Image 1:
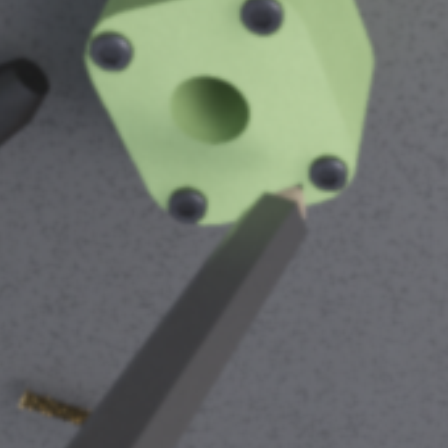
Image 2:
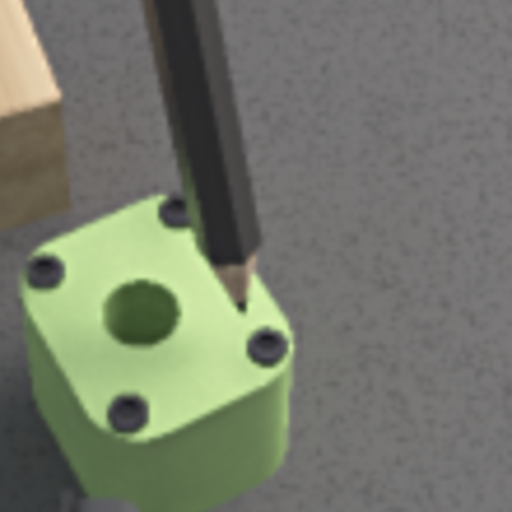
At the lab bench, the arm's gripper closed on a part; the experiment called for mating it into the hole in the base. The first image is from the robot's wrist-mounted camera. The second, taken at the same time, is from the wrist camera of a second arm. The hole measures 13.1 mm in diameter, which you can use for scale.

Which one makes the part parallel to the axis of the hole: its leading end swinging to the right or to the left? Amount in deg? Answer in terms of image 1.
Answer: Left, 10 degrees
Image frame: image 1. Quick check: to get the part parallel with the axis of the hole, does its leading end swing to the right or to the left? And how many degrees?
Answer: Left, 10 degrees
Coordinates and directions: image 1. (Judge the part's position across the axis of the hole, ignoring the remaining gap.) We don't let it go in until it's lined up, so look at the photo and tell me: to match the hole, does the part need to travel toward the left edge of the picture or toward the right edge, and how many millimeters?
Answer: Toward the left edge, 17.1 mm
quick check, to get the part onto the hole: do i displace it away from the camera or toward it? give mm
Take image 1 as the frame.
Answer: toward the camera, 3.6 mm
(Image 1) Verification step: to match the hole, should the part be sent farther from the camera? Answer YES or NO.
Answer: NO
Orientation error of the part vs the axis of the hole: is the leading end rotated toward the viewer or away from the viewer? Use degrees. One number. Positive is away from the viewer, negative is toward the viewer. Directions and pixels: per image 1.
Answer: +10
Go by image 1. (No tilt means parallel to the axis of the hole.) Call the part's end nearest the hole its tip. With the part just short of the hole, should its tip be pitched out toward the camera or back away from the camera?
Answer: Out toward the camera
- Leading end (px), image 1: (300, 186)
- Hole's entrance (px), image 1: (210, 110)
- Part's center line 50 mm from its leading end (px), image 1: (204, 325)
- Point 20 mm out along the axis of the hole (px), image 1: (186, 179)
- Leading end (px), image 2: (242, 312)
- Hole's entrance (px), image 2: (140, 313)
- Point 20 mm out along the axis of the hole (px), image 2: (137, 244)
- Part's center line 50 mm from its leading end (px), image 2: (193, 74)
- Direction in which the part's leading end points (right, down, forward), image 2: [0.14, 0.77, 0.62]
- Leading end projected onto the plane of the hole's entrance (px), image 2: (242, 340)
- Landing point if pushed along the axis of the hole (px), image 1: (306, 157)
